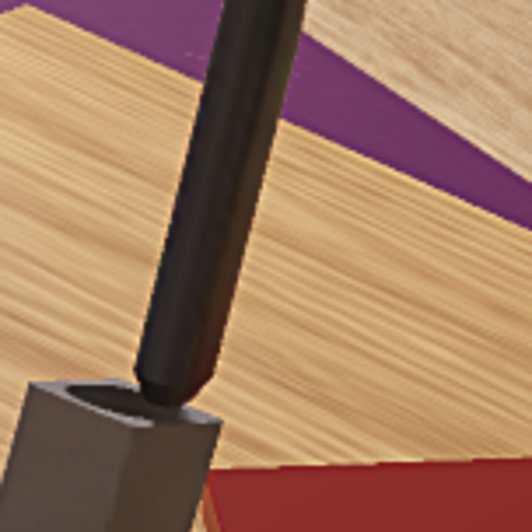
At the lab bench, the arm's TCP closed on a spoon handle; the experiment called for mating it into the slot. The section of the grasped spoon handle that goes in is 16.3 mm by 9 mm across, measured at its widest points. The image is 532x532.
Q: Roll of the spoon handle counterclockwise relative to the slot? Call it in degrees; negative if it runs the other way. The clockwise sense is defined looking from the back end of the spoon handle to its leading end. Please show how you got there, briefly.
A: Across its leading end, its midline runs from (150, 393) to (184, 404)
Matched to the slot, that would run from (151, 392) to (182, 405)
So it's rolled about 9° counterclockwise
Answer: +9
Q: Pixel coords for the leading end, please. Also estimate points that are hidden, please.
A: (167, 398)
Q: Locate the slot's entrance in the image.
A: (127, 401)
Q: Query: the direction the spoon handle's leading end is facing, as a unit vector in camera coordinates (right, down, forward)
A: [-0.24, 0.93, 0.28]
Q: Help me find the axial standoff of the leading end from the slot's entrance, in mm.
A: 2.4
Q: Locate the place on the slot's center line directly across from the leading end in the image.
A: (132, 386)
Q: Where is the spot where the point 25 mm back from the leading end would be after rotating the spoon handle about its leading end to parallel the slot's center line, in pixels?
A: (215, 232)
